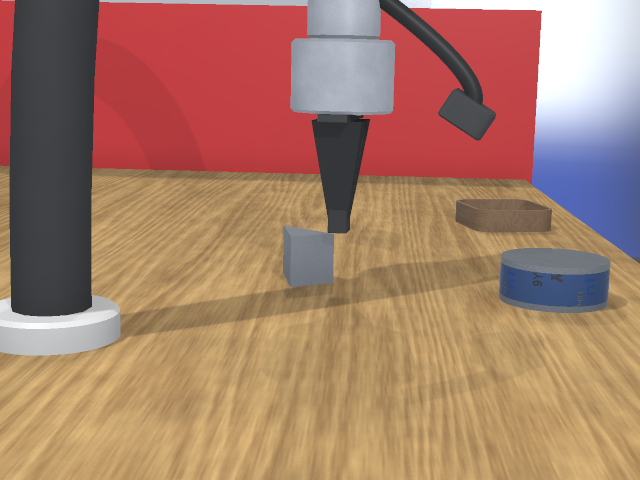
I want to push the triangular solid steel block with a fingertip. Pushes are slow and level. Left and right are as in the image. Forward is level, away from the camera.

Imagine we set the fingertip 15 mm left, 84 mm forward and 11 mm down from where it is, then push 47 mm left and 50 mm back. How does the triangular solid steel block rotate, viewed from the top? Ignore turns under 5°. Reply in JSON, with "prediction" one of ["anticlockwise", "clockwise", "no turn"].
{"prediction": "anticlockwise"}
